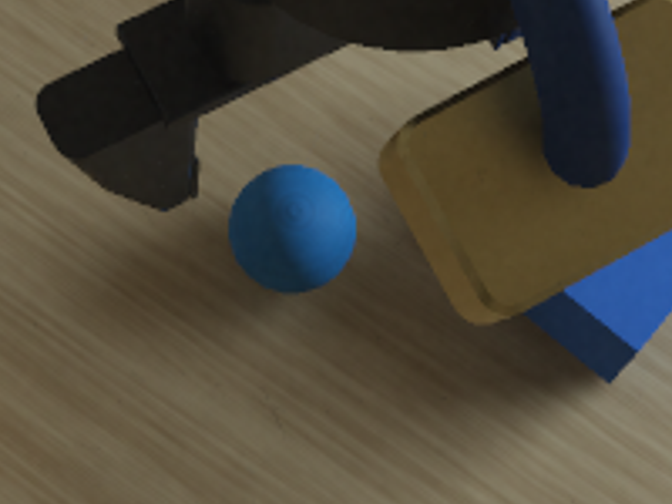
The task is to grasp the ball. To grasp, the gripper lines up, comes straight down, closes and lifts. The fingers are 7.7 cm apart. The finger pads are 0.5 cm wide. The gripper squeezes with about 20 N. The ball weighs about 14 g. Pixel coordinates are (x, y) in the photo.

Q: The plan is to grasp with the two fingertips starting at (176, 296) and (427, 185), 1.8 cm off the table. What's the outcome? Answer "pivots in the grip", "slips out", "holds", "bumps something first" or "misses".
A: holds
